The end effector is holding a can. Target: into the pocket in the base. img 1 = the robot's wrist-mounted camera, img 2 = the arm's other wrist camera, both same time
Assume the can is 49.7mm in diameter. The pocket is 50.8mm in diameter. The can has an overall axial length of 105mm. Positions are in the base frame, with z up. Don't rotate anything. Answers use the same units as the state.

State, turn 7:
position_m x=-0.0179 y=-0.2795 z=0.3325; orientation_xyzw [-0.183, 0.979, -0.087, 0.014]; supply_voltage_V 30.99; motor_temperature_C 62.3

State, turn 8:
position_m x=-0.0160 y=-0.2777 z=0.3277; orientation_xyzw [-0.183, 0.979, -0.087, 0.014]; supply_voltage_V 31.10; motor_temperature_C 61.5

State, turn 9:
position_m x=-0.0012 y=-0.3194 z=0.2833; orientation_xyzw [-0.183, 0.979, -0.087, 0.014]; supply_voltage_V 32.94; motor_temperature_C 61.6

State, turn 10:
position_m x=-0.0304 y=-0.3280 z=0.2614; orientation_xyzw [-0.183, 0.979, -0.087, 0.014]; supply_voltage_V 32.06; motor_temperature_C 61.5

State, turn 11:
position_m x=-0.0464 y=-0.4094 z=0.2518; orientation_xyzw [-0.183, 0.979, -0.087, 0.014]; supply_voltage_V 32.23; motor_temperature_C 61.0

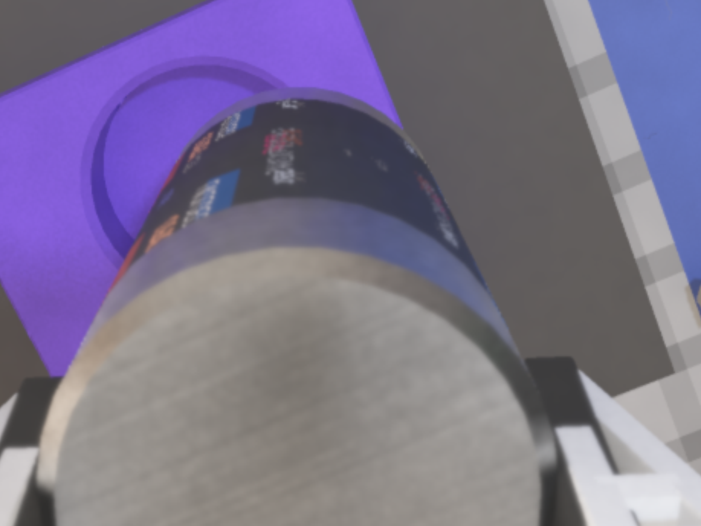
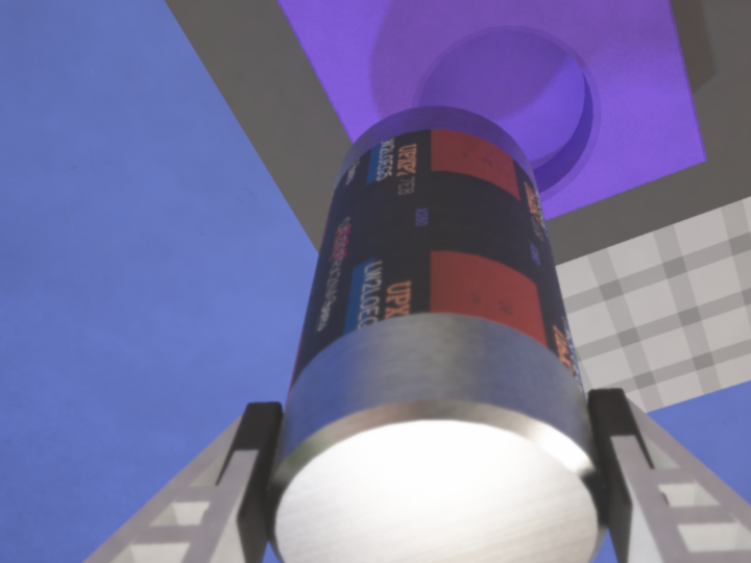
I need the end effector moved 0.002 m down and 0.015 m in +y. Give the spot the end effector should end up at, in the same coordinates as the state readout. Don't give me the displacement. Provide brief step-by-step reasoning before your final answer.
Now at x=-0.0464 y=-0.4094 z=0.2518
Move by x=0.0000 y=0.0150 z=-0.0020
x: -0.0464 + 0.0000 = -0.0464
y: -0.4094 + 0.0150 = -0.3944
z: 0.2518 - 0.0020 = 0.2498
Final answer: x=-0.0464 y=-0.3944 z=0.2498
